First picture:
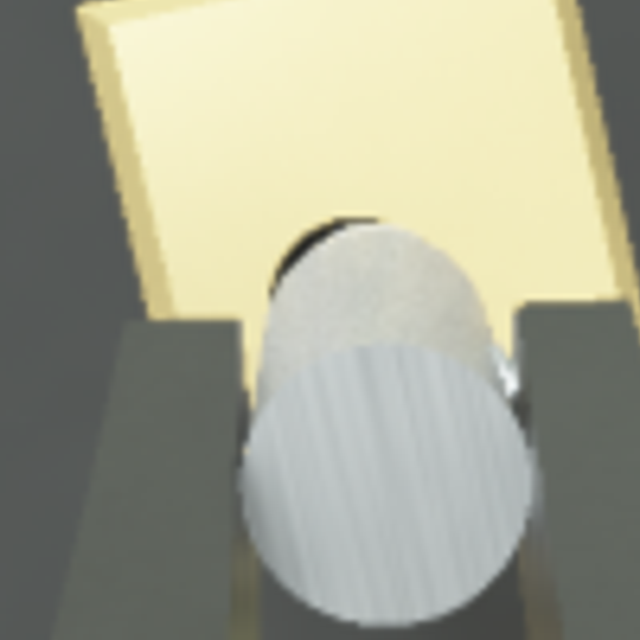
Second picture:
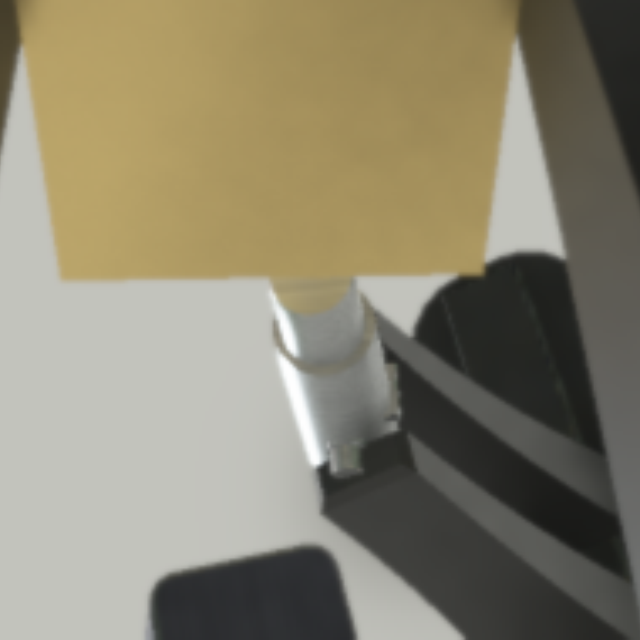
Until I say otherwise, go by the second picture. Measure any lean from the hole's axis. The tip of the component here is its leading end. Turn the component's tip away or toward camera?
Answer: away
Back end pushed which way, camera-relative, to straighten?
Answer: Toward the camera.
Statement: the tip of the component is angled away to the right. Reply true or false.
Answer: false
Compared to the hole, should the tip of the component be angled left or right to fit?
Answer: Right.
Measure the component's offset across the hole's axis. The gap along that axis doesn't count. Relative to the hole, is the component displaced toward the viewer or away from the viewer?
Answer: Away from the viewer
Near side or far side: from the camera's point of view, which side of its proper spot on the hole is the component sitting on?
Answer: Far side
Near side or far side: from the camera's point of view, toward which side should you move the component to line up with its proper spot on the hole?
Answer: Near side
